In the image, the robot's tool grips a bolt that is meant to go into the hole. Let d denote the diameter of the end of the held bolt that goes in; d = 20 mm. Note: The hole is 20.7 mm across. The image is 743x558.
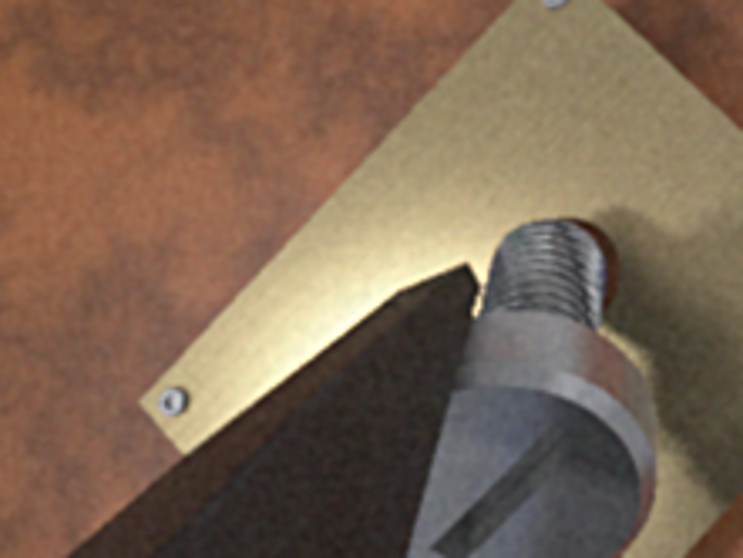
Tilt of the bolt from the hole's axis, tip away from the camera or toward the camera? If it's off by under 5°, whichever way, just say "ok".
Away
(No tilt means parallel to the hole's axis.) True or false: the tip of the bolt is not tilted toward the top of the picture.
False
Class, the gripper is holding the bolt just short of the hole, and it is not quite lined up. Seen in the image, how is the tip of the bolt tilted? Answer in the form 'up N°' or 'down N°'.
up 31°
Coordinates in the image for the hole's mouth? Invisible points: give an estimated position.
[566, 272]
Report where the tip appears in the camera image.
[549, 266]
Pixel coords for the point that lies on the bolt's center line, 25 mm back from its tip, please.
[533, 348]
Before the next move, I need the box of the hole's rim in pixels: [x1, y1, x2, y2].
[513, 216, 620, 327]
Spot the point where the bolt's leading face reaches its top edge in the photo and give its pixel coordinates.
[548, 220]
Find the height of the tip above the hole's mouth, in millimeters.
12
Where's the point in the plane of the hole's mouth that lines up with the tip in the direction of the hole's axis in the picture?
[569, 266]
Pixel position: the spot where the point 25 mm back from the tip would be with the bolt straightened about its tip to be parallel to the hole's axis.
[497, 265]
